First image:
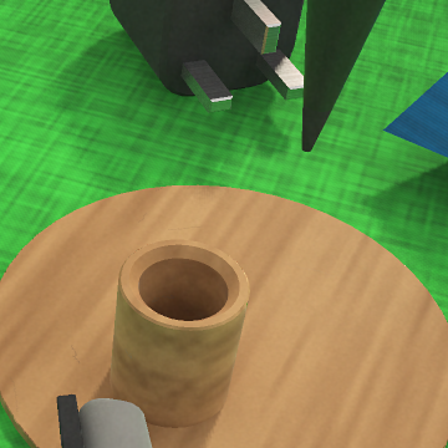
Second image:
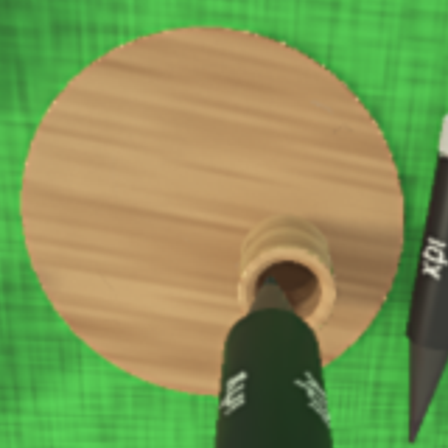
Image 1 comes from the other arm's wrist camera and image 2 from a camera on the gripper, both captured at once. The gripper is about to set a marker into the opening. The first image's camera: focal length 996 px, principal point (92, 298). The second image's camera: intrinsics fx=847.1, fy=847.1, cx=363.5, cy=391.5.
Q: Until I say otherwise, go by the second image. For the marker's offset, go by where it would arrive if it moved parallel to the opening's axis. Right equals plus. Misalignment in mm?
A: -3.6 mm
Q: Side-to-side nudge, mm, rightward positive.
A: 3.6 mm
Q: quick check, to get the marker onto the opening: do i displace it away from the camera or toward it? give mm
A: away from the camera, 15.5 mm
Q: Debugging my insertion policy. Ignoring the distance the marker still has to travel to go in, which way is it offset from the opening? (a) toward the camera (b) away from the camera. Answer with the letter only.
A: a
